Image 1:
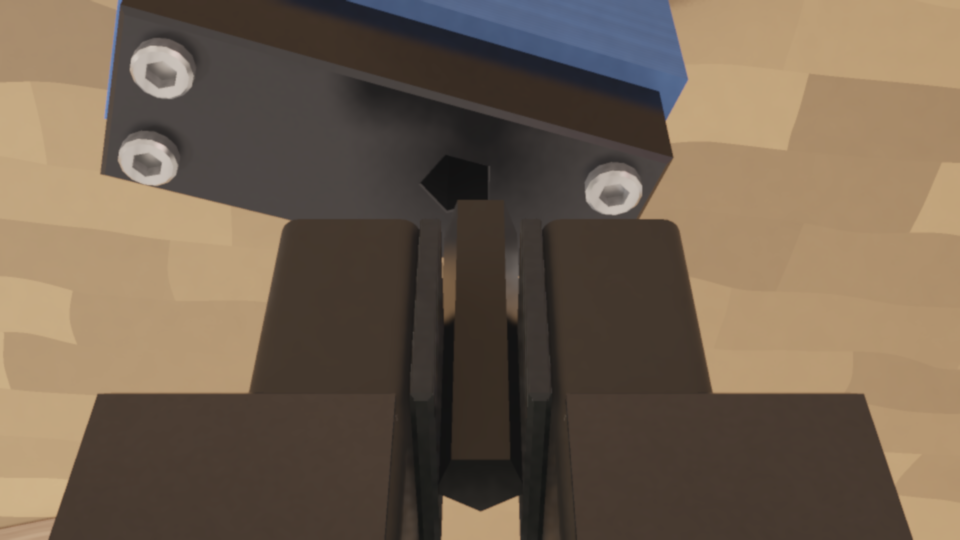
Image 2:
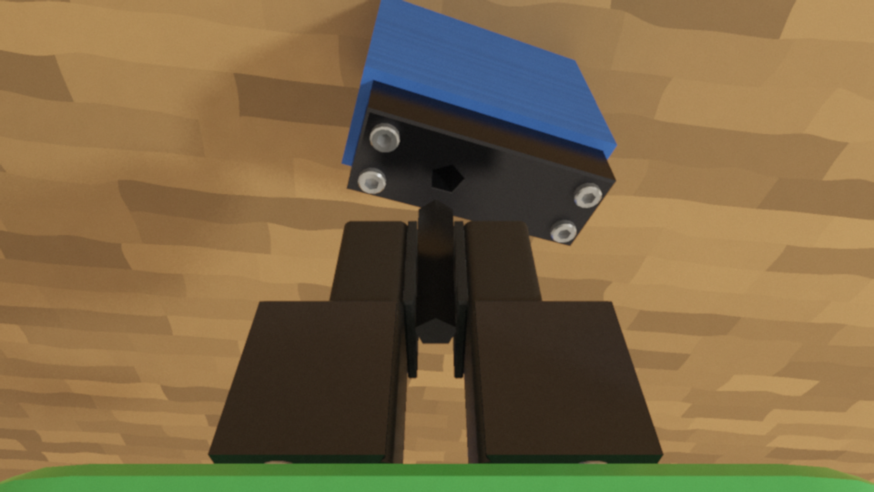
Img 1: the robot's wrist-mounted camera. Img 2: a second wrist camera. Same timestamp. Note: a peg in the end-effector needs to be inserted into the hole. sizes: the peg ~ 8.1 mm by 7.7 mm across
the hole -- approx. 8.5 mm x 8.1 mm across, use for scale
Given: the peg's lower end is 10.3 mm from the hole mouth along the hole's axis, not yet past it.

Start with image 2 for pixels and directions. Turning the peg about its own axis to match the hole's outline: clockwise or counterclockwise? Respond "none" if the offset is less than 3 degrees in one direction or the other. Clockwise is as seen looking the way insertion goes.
Clockwise
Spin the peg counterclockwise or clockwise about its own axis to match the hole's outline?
Clockwise
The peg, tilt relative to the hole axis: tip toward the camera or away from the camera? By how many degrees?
0 degrees
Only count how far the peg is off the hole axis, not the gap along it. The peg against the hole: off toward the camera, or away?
away
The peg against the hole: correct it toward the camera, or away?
toward the camera
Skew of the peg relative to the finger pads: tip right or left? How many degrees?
0 degrees
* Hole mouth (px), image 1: (457, 184)
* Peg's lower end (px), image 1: (480, 224)
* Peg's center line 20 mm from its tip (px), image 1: (480, 357)
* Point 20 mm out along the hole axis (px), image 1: (455, 302)
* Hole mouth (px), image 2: (446, 179)
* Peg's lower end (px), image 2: (435, 213)
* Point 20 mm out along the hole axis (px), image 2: (448, 232)
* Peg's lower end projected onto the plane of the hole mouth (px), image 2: (435, 187)
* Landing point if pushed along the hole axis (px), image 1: (480, 167)
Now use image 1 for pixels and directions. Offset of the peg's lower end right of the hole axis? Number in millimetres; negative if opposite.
2.7
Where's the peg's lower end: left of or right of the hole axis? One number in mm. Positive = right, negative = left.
2.7
